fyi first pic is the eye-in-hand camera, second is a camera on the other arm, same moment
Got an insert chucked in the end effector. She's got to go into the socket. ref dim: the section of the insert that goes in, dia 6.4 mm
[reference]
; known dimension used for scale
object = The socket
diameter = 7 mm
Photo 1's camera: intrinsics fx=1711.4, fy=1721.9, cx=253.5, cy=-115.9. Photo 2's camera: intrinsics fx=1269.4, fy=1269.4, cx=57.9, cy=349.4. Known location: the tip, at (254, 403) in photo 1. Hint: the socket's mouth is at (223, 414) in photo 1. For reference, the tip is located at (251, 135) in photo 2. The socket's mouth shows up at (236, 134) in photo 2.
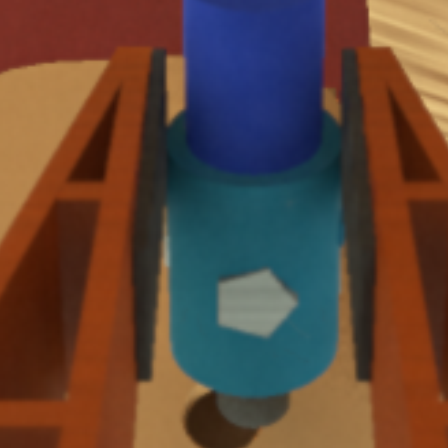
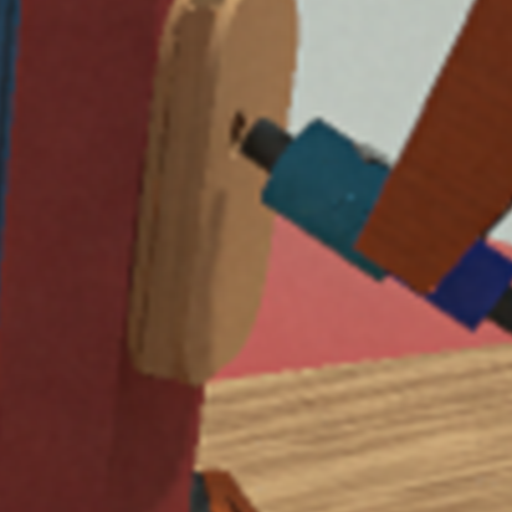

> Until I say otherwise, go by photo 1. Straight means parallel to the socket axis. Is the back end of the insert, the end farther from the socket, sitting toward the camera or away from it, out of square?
Away from it
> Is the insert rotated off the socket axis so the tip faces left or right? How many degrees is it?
7° left
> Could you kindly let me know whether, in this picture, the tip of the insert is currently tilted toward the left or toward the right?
The tip is tilted toward the left.
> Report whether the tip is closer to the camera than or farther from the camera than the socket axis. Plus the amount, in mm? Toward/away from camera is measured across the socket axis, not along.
1.0 mm closer
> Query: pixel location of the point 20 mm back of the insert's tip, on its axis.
(254, 212)
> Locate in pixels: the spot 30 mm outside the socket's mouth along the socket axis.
(192, 243)
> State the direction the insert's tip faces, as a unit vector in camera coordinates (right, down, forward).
[0.00, 0.91, 0.41]
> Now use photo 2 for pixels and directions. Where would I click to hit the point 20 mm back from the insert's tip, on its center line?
(366, 211)
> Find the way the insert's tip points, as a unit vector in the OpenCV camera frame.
[-0.76, -0.59, 0.27]
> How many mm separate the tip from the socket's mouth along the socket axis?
3.0 mm
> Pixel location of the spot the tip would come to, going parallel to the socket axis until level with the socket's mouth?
(231, 132)
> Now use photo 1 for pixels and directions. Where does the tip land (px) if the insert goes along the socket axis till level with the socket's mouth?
(256, 418)
